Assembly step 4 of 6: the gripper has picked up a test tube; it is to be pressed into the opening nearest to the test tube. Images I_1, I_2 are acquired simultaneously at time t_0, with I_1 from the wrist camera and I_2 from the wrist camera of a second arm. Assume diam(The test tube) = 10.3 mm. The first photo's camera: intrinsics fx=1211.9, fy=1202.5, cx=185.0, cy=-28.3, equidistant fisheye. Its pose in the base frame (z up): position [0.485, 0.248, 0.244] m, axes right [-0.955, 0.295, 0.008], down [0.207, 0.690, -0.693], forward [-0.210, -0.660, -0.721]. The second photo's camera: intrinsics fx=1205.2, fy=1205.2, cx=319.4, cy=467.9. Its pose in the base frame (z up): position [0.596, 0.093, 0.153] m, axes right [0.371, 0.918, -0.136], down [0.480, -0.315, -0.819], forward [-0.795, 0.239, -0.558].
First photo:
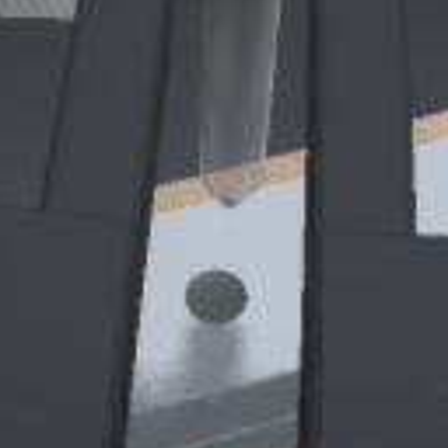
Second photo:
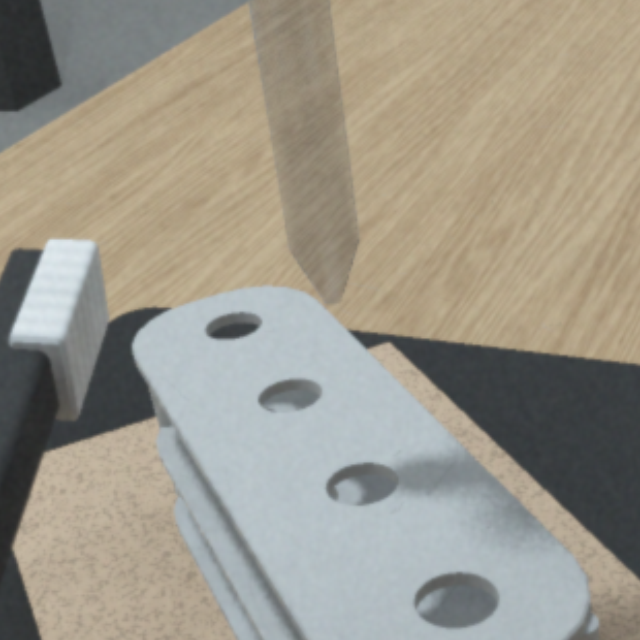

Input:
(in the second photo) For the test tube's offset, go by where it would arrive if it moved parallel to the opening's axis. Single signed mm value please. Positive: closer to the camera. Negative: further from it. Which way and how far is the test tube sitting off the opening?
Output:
-1.2
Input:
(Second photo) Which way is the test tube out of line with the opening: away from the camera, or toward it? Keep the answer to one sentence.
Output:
It is out of line away from the camera.
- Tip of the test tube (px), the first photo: [229, 202]
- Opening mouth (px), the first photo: [216, 296]
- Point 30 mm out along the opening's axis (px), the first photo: [221, 212]
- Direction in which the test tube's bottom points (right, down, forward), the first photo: [-0.01, 0.69, 0.72]
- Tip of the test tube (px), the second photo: [332, 300]
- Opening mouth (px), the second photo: [362, 483]
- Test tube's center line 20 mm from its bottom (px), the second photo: [313, 171]
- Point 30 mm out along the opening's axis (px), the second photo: [338, 319]
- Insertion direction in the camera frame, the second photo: [0.14, 0.82, 0.56]
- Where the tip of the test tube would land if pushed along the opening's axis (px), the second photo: [358, 480]
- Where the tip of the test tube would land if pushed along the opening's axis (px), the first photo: [222, 294]
